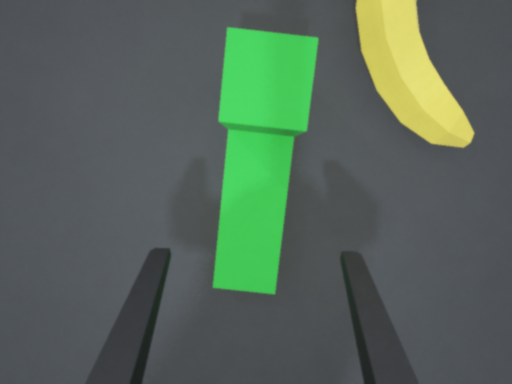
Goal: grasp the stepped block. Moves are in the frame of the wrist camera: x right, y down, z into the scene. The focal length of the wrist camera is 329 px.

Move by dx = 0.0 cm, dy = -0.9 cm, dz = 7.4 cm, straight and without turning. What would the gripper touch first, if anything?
Nothing

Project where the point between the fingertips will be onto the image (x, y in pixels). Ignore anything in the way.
(256, 215)

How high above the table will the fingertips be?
0.6 cm
